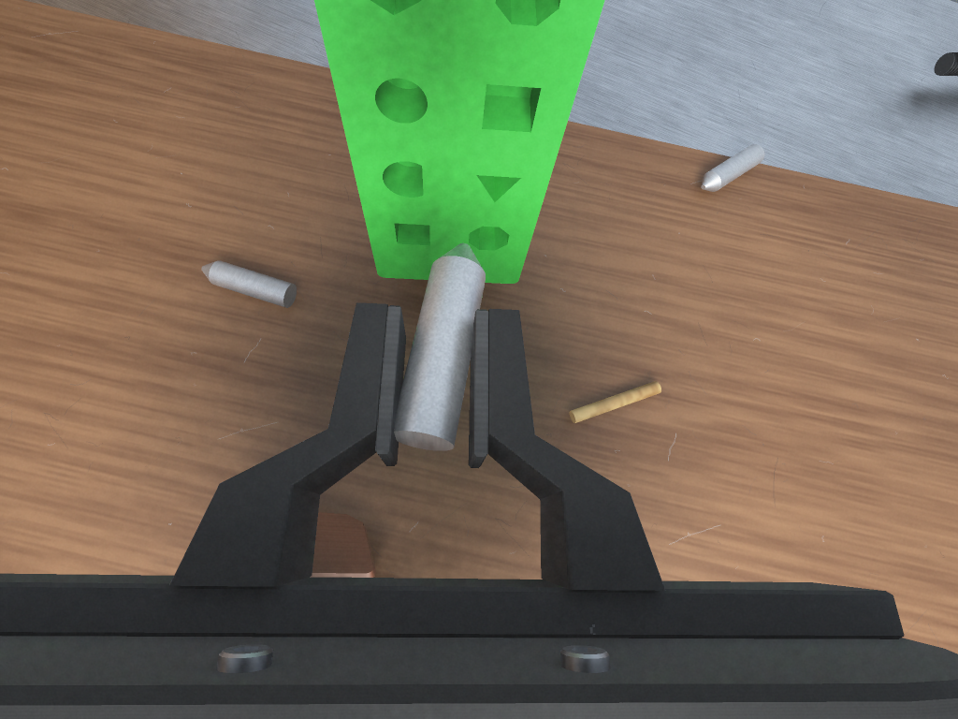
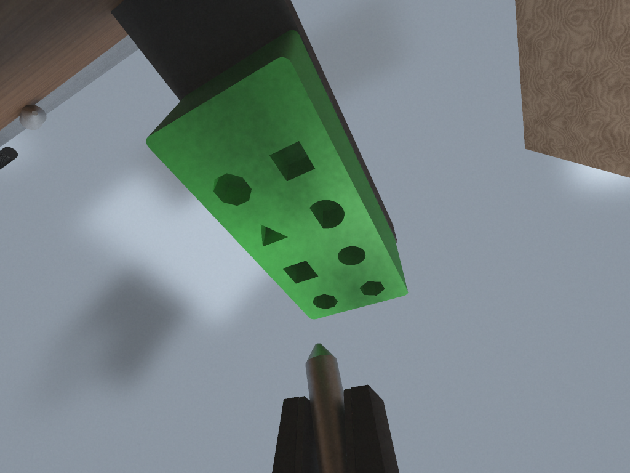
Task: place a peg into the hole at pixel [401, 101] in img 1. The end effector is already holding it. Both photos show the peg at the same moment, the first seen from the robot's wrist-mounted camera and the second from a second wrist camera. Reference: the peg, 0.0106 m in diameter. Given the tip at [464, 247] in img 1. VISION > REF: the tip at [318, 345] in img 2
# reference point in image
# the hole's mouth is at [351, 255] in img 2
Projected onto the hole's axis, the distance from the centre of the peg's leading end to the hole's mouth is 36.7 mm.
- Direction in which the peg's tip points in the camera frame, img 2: [-0.14, -0.66, 0.74]
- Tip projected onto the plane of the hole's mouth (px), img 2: [319, 265]
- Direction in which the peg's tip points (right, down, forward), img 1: [0.16, -0.89, 0.42]
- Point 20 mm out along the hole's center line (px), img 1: [394, 173]
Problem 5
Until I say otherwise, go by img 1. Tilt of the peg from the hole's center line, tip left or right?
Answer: Right
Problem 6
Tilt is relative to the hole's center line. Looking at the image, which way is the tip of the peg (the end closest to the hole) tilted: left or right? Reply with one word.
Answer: right
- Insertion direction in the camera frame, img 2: [0.03, -0.68, 0.73]
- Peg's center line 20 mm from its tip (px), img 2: [328, 406]
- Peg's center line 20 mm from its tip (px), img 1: [445, 335]
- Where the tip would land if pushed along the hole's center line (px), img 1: [467, 109]
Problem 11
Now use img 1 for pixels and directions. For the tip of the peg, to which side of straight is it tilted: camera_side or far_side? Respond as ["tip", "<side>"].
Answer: ["tip", "far_side"]
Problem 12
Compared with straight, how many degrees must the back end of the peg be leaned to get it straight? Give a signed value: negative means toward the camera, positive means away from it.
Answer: +3°
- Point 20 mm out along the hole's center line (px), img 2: [355, 295]
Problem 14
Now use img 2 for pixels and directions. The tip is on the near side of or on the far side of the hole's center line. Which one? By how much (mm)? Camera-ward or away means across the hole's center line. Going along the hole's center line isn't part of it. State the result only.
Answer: 5.2 mm to the far side
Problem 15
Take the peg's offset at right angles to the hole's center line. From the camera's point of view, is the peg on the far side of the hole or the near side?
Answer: The far side
